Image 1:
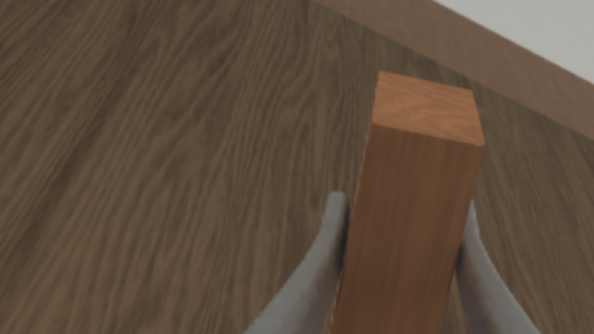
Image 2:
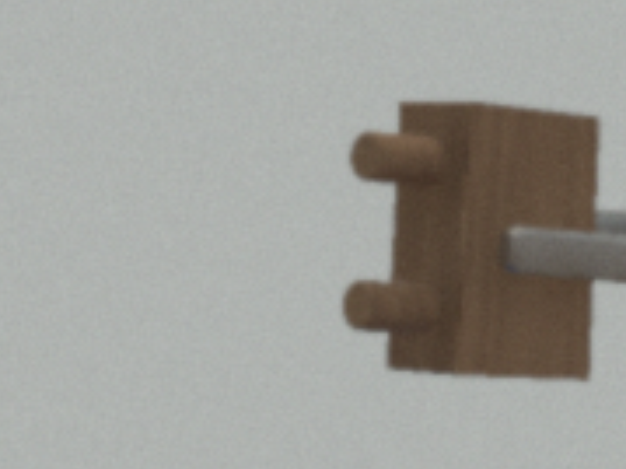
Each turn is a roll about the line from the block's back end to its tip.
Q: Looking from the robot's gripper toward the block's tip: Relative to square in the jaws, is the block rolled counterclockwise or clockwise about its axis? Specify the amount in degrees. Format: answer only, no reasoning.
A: 10° clockwise
